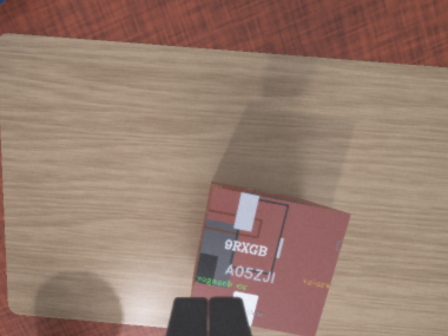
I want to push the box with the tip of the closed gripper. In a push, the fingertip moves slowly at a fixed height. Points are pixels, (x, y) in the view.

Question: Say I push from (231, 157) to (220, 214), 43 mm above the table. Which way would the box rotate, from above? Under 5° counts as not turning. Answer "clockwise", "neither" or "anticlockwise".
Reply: anticlockwise
